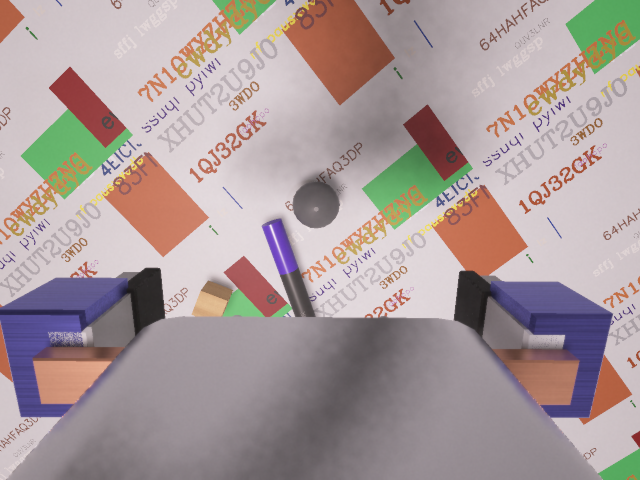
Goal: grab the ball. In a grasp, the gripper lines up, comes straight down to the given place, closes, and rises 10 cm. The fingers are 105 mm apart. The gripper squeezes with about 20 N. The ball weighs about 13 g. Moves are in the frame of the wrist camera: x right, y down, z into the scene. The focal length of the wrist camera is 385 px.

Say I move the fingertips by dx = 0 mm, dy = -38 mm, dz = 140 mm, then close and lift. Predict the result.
It's held firmly, and lifts cleanly.

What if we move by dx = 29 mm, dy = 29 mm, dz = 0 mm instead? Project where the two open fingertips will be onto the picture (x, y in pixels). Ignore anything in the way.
(245, 380) and (535, 381)

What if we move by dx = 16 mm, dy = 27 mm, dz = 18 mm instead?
(221, 360) and (478, 361)

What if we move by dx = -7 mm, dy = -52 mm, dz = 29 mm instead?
(175, 171) and (416, 174)

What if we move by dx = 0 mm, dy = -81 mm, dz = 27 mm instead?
(189, 101) and (433, 105)
